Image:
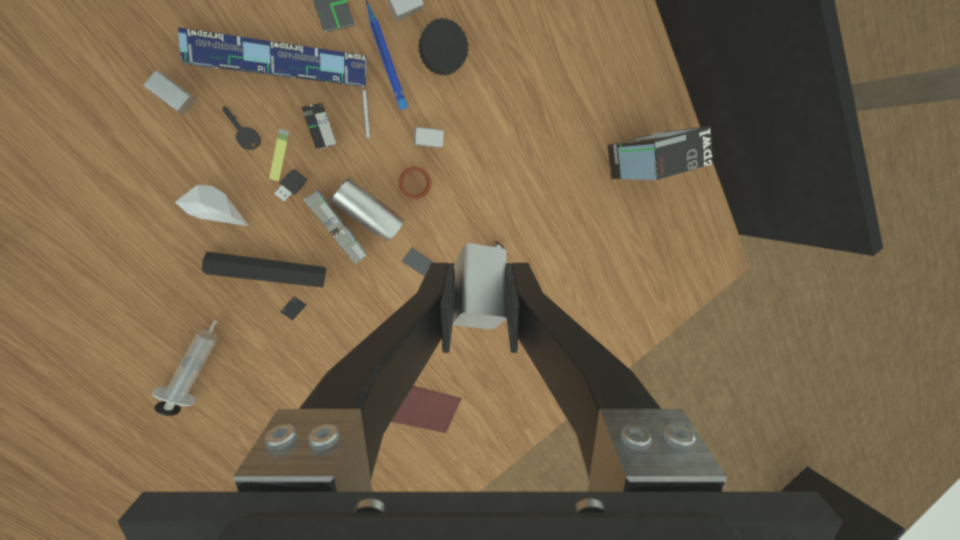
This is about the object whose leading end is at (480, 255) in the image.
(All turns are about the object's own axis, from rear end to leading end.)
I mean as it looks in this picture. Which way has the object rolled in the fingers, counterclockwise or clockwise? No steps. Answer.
Clockwise
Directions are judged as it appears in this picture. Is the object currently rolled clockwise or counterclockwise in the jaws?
Clockwise
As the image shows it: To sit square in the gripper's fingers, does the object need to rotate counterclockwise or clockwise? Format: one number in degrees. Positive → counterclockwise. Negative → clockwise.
16
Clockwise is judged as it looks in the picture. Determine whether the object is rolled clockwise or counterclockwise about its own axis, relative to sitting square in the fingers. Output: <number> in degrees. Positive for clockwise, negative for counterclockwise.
16
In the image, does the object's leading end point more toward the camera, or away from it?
Away
